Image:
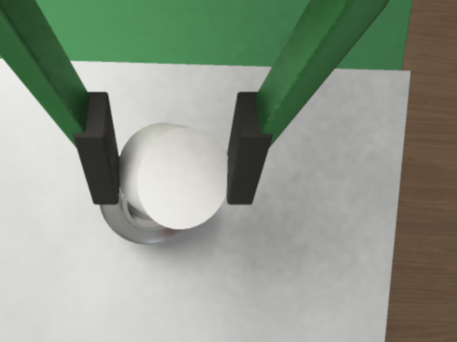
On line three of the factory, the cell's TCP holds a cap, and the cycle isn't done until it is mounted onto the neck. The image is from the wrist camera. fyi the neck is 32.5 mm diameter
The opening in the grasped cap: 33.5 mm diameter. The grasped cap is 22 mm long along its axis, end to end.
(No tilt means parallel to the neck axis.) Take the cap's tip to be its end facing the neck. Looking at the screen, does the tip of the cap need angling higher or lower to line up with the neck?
Lower
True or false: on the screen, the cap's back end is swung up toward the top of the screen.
False
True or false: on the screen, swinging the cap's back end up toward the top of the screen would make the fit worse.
False
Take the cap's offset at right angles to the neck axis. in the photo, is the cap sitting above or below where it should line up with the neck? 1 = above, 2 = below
1
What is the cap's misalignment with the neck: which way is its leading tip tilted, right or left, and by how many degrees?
Left, 19 degrees
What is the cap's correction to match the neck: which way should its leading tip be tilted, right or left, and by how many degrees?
Right, 19 degrees
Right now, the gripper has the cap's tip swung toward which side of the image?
Left
